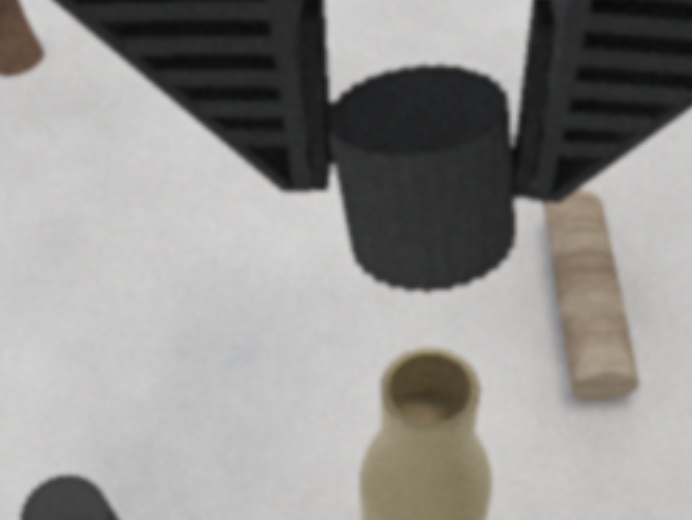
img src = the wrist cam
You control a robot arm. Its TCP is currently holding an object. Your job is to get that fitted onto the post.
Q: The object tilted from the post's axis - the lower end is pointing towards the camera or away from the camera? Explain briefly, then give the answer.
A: Lower end at (433, 237)
10 mm back along its center line: (425, 172)
If it were straight, that would be at (435, 182)
The difference has a component of 10.3 px away from the camera
At about 5.8 px/mm, that's 10.3 / 5.8 = 1.8 mm
Its top leans asin(1.8 / 10) = 10° that way, so its lower end points towards the camera
Answer: towards
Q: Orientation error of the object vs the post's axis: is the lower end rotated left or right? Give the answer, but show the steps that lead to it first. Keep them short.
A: Lower end at (433, 237)
10 mm back along its center line: (425, 172)
If it were straight, that would be at (435, 182)
The difference has a component of 10.7 px left
At about 8.28 px/mm, that's 10.7 / 8.28 = 1.3 mm
Its top leans asin(1.3 / 10) = 7° that way, so its lower end points right
Answer: right
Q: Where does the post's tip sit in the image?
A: (430, 387)
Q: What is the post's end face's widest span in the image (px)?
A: 102 px
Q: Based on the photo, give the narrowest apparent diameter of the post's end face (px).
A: 86 px
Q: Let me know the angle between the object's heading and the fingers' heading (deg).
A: 12 deg
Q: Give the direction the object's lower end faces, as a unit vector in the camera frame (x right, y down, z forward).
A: [0.11, 0.76, 0.65]
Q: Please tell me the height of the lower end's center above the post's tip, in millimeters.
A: 35.9 mm
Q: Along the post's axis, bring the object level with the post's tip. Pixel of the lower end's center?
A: (427, 388)
